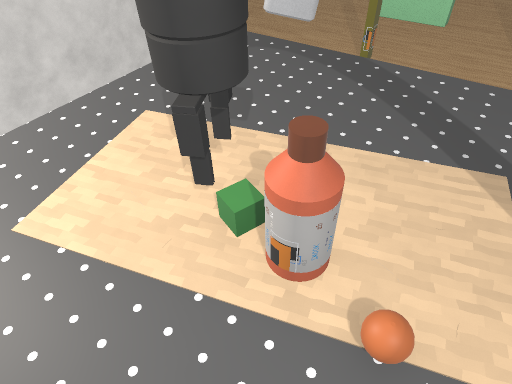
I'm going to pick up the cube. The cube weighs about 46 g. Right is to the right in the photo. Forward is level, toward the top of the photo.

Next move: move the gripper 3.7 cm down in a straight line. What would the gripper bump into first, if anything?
Nothing
